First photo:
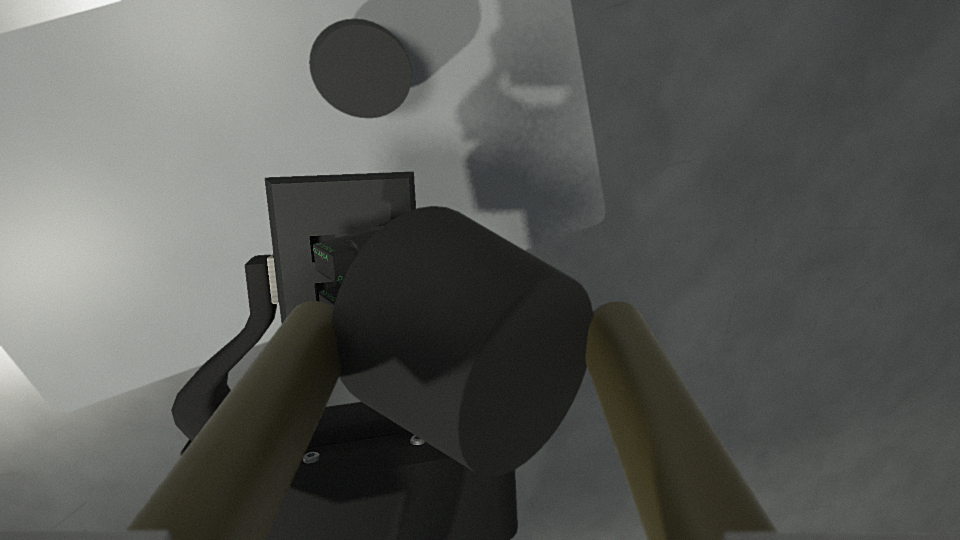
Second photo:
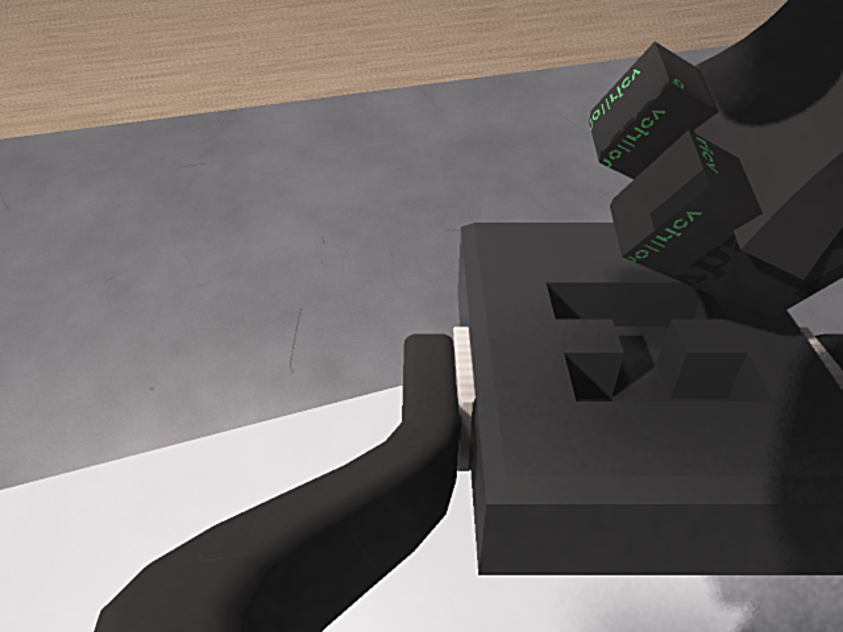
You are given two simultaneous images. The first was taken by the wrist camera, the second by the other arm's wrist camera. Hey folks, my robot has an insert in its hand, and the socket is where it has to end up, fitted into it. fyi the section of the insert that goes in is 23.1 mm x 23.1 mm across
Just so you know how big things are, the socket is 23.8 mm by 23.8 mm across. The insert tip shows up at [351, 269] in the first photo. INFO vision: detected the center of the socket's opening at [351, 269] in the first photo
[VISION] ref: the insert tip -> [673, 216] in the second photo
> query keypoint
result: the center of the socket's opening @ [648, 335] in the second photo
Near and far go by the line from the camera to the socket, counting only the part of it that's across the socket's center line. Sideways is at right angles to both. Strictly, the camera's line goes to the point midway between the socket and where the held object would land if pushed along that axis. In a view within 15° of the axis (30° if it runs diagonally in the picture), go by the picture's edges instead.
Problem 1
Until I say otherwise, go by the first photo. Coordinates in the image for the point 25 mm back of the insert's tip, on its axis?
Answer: [401, 300]

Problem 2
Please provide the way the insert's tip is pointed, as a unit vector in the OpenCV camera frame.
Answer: [-0.69, -0.32, 0.64]

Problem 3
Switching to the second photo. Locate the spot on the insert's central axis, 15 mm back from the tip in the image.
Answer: [784, 127]

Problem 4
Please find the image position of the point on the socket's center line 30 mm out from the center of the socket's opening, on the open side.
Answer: [714, 118]

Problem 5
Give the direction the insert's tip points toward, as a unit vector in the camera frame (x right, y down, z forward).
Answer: [-0.49, 0.51, 0.71]

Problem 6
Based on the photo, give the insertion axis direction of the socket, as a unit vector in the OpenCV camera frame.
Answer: [0.00, 0.77, 0.64]

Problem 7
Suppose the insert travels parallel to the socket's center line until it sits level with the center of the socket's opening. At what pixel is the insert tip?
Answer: [642, 321]

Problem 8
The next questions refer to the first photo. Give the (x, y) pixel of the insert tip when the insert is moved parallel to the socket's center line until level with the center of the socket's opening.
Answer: [350, 260]

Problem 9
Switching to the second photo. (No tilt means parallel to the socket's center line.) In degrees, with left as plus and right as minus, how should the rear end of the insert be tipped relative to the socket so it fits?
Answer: +32°

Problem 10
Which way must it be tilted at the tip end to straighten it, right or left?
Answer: right

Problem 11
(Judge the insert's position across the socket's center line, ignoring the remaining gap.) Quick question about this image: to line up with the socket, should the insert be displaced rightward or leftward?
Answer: It should be displaced rightward.

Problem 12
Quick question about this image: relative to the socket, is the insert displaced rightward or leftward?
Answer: It's displaced leftward.

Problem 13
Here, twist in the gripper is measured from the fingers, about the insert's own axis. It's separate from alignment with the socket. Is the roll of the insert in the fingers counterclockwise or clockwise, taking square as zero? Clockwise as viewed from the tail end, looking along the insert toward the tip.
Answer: Clockwise

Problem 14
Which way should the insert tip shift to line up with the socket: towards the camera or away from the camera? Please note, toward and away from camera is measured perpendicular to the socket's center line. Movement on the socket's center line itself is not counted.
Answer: Towards

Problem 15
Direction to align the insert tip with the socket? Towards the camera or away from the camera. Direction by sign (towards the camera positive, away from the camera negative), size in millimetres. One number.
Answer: 3

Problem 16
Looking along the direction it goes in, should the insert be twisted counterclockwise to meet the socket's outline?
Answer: No.

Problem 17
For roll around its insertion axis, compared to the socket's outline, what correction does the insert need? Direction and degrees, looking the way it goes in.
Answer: Clockwise 4°

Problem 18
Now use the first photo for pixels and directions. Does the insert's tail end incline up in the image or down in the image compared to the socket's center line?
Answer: Down
